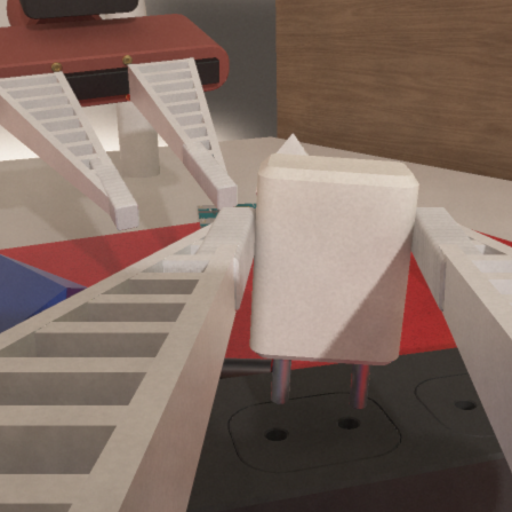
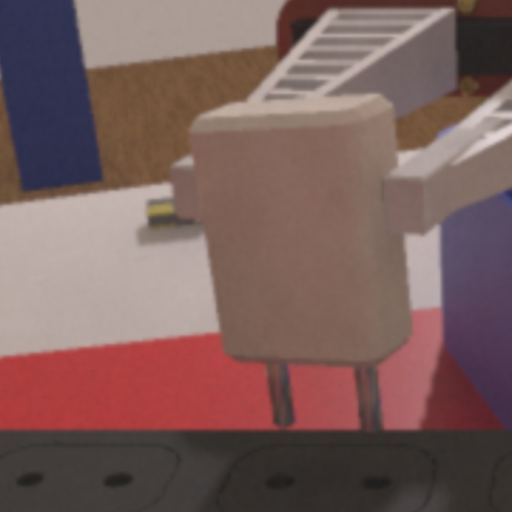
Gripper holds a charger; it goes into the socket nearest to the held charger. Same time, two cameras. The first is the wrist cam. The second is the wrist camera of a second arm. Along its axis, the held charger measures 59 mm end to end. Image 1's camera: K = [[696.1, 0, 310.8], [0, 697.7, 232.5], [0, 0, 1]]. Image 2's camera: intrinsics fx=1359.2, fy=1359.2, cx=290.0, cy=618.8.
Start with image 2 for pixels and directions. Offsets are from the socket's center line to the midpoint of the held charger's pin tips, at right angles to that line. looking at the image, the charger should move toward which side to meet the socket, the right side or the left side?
the left side

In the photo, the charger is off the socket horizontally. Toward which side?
The right side

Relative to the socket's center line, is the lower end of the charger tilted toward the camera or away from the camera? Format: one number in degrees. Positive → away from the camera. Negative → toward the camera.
-4.5

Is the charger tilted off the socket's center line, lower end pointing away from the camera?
No

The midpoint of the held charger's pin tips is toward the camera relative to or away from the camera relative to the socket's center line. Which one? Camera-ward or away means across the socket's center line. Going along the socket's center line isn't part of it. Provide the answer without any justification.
Away

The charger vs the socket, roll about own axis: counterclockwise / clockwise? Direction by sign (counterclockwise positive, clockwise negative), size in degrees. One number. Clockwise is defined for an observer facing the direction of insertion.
-16.7

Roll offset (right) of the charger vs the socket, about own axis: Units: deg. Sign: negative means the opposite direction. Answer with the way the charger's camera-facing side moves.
-16.7

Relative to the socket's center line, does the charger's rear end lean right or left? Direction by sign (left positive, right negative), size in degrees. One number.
2.1

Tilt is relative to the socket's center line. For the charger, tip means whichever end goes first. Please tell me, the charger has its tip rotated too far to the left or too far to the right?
Too far to the right.
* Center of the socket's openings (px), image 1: (313, 428)
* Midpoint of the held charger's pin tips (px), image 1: (318, 403)
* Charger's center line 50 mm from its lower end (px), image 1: (335, 205)
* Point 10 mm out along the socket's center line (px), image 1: (313, 392)
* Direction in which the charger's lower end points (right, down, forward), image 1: [-0.07, 0.95, 0.31]
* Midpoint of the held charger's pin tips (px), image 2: (327, 427)
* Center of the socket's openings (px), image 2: (327, 481)
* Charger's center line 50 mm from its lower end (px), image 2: (294, 160)
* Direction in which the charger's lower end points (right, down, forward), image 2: [0.13, 0.87, 0.47]
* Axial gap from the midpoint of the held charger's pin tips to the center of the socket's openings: 9.4 mm
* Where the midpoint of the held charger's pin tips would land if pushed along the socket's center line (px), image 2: (331, 471)
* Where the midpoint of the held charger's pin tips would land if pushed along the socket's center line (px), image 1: (318, 437)

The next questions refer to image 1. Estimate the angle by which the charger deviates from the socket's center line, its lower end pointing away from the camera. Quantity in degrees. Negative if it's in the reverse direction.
2.9
